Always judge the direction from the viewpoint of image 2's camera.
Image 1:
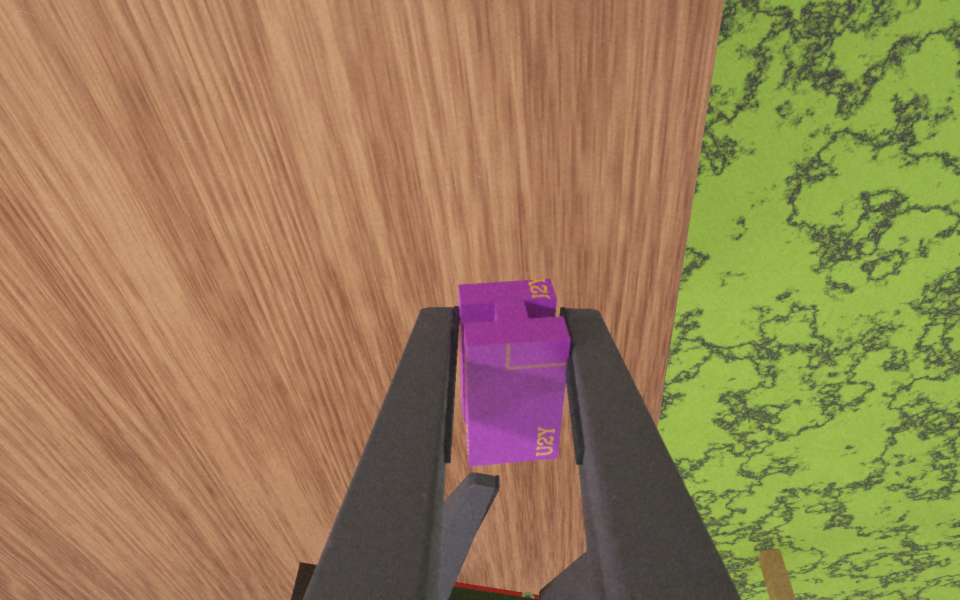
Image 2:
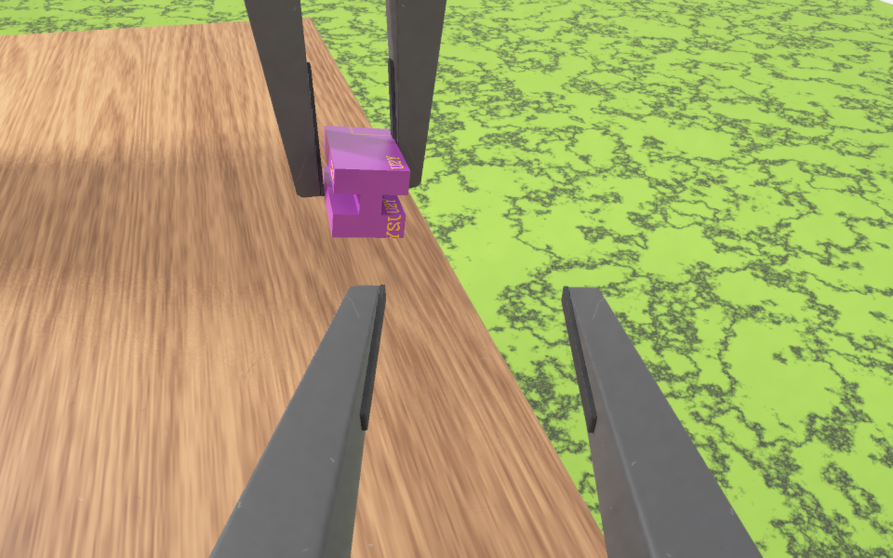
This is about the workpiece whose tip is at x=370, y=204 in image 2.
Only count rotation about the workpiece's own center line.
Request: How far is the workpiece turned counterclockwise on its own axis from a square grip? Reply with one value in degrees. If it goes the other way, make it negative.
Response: -7

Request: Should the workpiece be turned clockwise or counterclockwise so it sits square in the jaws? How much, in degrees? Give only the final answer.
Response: counterclockwise, 7°
